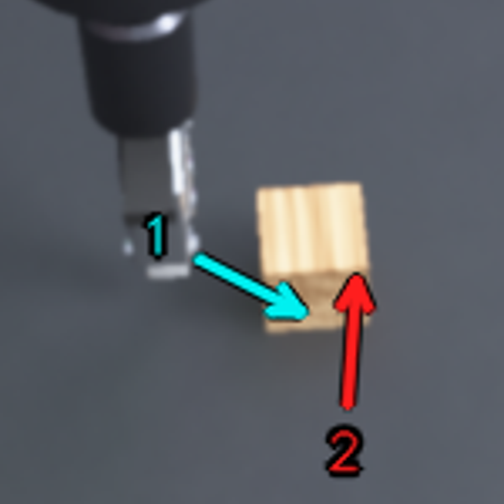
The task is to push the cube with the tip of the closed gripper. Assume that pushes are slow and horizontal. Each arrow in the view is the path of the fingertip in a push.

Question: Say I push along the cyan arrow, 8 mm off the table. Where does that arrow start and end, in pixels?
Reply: From [199, 259] to [300, 312]

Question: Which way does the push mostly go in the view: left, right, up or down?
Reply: right

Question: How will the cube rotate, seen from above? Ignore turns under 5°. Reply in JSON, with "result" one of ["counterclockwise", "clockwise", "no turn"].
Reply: {"result": "counterclockwise"}
